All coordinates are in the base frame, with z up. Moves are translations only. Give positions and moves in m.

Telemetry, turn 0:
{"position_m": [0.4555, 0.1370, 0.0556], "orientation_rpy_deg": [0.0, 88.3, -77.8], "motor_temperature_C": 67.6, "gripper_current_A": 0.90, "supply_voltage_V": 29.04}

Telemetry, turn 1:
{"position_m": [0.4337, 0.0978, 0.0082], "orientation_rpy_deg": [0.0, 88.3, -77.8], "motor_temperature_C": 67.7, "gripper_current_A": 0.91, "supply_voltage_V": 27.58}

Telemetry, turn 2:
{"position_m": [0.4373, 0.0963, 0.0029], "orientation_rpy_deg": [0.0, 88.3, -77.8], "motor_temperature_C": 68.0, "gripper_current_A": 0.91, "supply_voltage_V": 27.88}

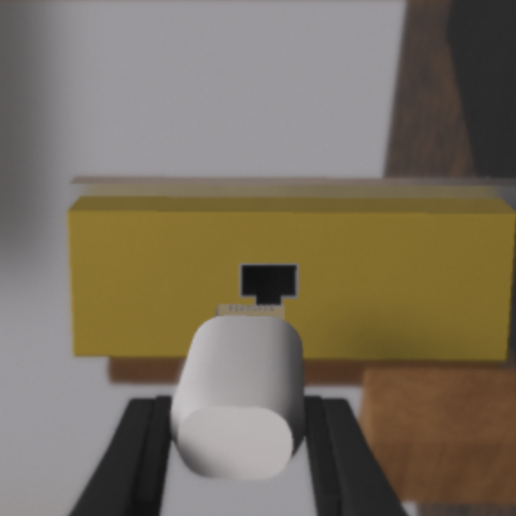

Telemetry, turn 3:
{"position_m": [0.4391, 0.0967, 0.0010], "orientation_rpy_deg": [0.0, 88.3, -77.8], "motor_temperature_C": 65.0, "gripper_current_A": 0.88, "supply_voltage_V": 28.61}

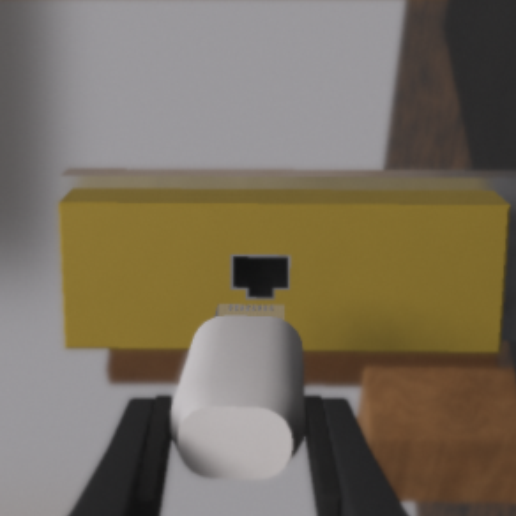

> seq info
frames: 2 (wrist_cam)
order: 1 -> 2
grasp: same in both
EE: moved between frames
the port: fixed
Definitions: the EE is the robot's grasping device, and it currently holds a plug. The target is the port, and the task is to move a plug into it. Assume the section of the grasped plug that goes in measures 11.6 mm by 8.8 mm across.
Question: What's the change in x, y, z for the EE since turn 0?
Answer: [-0.0164, -0.0403, -0.0546]
